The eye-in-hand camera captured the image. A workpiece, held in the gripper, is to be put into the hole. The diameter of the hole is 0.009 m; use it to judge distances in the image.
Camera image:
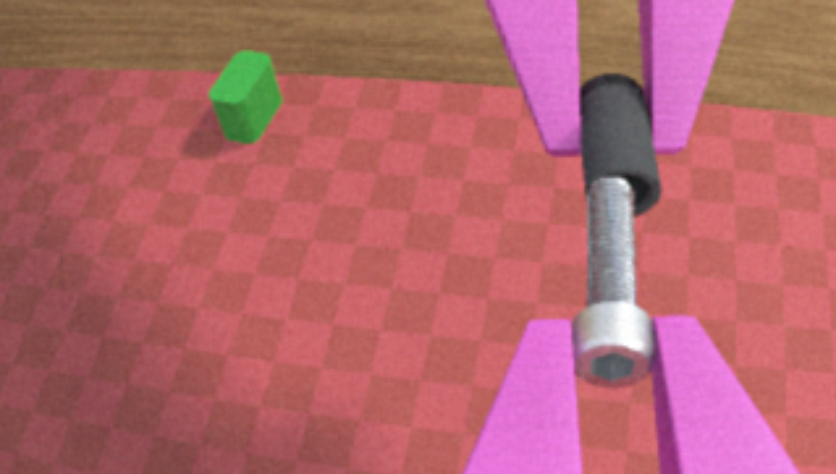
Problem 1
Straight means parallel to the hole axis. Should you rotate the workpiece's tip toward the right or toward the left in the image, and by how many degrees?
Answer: Toward the left, 4°
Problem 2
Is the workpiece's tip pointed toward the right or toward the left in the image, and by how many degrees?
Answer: Toward the right, 4°
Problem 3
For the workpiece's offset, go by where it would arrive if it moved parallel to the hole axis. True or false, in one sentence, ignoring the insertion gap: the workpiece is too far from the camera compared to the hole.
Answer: False, it is not too far from the camera.
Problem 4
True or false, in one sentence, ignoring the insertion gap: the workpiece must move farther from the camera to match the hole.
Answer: True, it must move farther from the camera.
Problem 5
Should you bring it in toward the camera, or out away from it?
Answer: Out away from it
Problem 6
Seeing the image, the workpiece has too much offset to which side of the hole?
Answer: The left
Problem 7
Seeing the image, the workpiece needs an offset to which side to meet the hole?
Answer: The right
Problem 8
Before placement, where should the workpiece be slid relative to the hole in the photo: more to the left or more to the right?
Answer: It should be slid more to the right.
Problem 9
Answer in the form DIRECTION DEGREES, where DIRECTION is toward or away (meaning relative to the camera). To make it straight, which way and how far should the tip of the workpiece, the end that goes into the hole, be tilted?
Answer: toward 5
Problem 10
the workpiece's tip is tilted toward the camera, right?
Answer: no
